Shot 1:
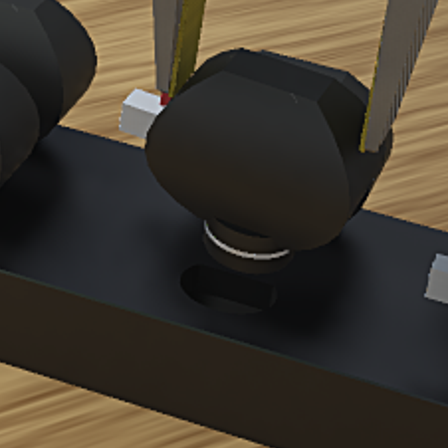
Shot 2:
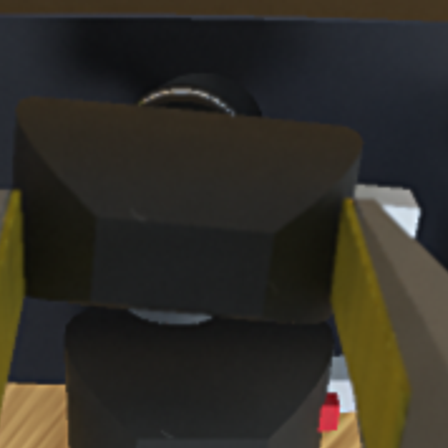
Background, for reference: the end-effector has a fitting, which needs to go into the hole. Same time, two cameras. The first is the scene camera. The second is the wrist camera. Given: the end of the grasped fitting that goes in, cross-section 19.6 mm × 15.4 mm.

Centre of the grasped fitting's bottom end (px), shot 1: (248, 247)
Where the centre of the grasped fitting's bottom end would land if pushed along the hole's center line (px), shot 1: (239, 301)
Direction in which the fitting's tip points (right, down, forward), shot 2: [0.03, -0.40, 0.92]
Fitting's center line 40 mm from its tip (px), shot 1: (276, 88)
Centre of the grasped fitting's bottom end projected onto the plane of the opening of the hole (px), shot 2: (178, 107)
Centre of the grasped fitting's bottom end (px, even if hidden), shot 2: (181, 143)
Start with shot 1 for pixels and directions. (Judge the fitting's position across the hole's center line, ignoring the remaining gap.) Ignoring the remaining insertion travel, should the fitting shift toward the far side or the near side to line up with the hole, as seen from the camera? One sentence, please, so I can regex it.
It should shift toward the far side.
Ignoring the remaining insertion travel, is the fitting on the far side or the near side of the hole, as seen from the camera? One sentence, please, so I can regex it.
It is on the near side.
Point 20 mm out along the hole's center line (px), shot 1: (241, 206)
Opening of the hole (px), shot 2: (200, 132)
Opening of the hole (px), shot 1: (228, 287)
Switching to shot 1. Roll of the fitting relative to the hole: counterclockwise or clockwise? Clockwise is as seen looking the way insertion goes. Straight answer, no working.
Clockwise
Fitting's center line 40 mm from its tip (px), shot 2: (181, 255)
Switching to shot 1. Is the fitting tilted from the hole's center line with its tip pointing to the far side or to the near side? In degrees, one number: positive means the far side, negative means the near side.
+7
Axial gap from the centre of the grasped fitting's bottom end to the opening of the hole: 13 mm
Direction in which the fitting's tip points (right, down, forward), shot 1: [-0.09, 0.89, 0.44]
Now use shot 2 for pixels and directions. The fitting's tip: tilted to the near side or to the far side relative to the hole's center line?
Far side
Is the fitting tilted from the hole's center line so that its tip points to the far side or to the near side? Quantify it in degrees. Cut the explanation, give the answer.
Far side, 7 degrees
